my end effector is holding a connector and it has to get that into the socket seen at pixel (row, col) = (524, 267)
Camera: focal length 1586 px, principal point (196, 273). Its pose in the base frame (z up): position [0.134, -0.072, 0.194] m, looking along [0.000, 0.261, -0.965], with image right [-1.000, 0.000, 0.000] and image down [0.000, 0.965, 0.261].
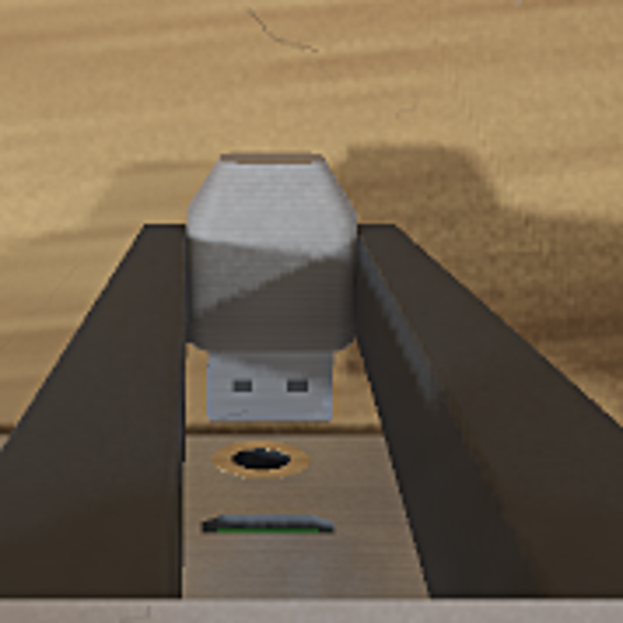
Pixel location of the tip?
(268, 414)
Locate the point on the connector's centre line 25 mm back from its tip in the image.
(271, 199)
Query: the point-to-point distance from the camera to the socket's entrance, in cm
17.5 cm
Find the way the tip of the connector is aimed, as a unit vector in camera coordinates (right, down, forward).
[0.00, 0.97, 0.26]
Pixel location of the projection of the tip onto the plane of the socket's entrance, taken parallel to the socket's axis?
(267, 488)
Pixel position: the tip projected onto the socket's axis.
(268, 447)
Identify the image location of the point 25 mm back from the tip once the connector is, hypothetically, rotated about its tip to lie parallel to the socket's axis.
(271, 199)
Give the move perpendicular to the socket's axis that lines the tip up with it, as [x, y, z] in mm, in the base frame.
[0.5, 0.0, 10.1]
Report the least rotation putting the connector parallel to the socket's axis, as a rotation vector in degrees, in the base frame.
[0, 0, 0]
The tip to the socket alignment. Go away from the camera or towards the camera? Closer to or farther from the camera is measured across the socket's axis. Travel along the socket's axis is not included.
Towards
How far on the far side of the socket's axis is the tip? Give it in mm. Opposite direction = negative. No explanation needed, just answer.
10.1
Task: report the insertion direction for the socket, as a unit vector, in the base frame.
[0.00, 1.00, 0.00]
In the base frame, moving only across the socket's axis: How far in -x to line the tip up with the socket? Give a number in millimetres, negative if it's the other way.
-0.5
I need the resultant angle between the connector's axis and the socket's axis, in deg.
0°
